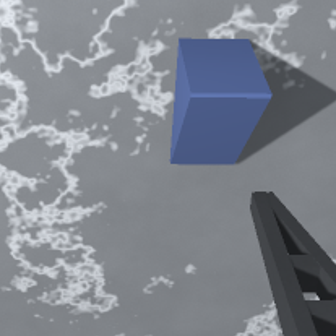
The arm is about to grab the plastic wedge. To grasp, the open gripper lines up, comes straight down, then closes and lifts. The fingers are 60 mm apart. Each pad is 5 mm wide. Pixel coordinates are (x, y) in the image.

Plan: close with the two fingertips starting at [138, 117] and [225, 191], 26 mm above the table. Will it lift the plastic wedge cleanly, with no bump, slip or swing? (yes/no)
no
